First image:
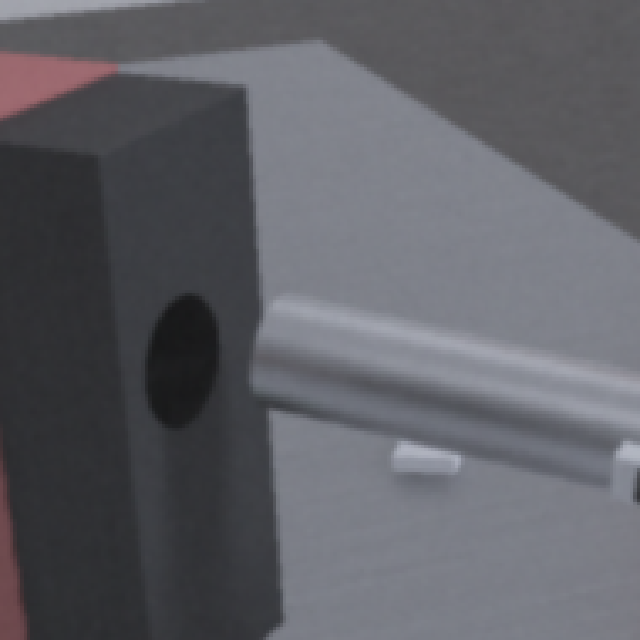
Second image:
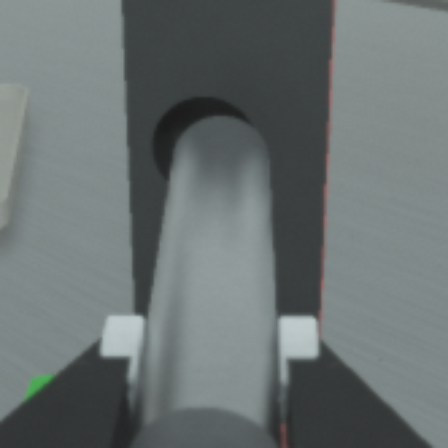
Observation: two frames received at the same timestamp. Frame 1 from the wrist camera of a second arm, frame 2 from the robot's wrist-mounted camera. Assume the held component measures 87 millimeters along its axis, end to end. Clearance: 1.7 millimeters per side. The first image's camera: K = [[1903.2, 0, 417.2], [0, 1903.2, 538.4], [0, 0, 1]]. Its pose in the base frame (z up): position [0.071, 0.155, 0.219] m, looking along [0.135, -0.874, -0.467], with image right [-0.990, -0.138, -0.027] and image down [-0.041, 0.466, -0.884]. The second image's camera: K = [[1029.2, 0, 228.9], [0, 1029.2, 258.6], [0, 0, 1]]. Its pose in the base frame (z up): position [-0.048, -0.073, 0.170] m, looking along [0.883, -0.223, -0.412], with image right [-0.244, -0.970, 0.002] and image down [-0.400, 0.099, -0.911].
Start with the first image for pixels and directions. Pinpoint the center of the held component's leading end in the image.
(277, 351)

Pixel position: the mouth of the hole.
(183, 361)

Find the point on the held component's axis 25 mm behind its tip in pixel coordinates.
(424, 385)

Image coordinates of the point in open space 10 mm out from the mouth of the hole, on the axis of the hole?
(236, 371)

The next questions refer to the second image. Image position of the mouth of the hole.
(205, 148)

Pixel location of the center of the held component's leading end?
(221, 161)

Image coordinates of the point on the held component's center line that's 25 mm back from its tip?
(217, 222)

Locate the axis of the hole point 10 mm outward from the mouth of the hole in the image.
(199, 164)

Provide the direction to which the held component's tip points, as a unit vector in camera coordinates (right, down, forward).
[0.02, -0.50, 0.87]

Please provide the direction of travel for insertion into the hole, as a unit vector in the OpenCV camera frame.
[0.08, -0.41, 0.91]

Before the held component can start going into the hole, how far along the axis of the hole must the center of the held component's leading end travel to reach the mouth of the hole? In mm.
15 mm

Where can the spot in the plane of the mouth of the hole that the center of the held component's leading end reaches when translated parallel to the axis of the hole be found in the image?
(227, 137)

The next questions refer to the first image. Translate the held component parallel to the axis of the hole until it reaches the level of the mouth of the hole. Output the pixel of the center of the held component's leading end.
(197, 337)

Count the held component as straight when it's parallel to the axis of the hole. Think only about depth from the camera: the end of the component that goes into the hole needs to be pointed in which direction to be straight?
Away from the camera

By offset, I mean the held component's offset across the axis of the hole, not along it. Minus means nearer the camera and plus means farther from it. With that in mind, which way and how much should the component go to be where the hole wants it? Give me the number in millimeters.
-3 mm

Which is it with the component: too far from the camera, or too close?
Too far from the camera, 3 mm.
